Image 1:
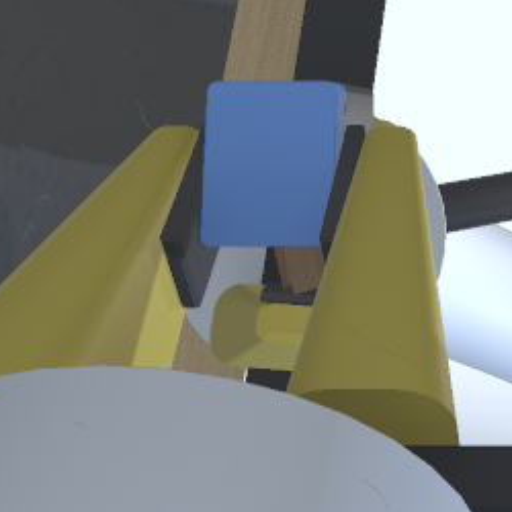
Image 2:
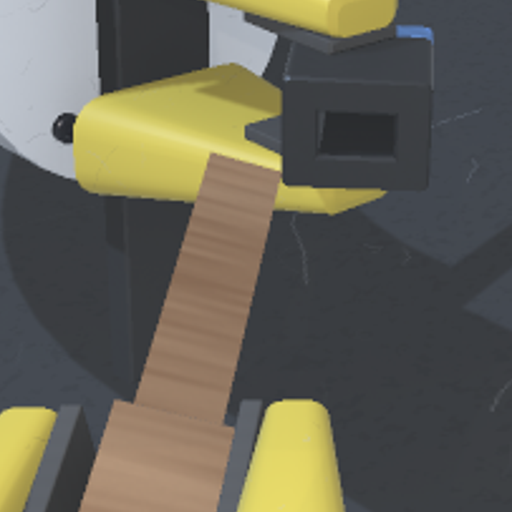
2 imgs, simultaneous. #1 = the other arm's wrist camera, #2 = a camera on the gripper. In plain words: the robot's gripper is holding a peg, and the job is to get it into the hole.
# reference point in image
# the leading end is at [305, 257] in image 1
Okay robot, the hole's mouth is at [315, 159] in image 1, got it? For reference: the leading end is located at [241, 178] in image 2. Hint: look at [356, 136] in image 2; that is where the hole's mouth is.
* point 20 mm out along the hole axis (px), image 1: [346, 157]
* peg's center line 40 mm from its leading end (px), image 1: [310, 248]
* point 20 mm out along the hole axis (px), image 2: [349, 198]
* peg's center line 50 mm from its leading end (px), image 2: [163, 466]
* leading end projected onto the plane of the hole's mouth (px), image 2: [248, 151]
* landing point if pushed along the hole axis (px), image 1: [290, 263]
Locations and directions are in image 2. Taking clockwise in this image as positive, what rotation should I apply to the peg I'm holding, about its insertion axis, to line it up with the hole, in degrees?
-16°
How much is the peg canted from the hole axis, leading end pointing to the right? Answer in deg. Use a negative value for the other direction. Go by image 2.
1
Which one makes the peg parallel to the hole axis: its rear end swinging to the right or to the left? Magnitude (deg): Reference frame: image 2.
right, 1°
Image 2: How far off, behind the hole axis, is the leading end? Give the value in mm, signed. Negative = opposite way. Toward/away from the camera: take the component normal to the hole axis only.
5.3
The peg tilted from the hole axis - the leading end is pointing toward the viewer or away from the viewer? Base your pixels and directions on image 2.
toward
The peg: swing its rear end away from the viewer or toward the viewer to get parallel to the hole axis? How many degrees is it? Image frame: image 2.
toward, 13°
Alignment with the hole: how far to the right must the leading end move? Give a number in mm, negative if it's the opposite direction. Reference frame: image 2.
13.5
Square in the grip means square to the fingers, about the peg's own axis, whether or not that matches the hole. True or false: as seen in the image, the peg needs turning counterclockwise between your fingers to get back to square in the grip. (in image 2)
True
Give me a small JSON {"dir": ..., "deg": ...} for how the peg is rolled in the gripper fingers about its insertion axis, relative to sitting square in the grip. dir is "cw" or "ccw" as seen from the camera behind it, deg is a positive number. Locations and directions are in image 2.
{"dir": "cw", "deg": 22}
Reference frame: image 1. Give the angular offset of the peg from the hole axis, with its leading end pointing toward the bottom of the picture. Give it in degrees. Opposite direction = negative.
-3
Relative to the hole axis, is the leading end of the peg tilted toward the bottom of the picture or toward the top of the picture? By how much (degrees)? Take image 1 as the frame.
up, 3°
